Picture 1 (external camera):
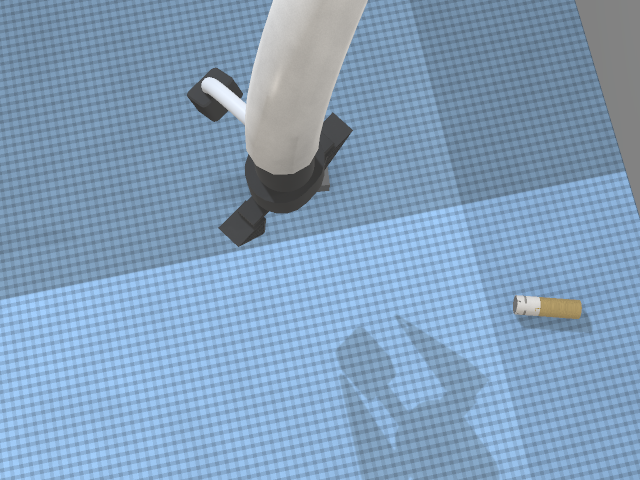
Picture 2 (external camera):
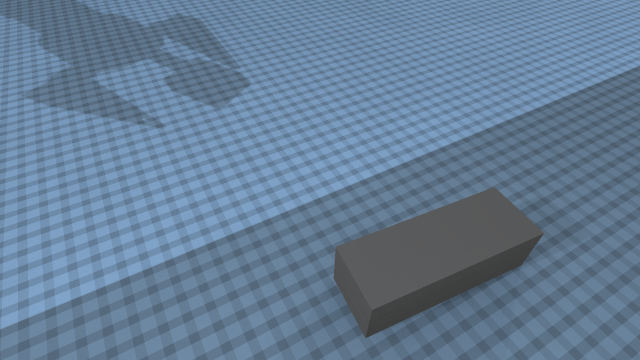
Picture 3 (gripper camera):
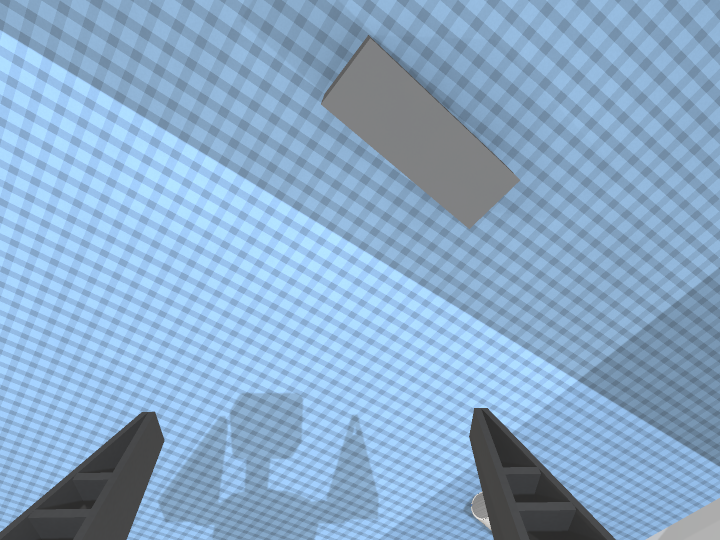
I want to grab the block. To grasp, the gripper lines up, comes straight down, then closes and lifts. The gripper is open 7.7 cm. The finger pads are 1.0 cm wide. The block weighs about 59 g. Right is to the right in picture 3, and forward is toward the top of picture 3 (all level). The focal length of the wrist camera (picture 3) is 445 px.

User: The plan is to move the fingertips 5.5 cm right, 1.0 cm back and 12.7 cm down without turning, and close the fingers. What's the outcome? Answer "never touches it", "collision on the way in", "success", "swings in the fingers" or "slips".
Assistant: never touches it
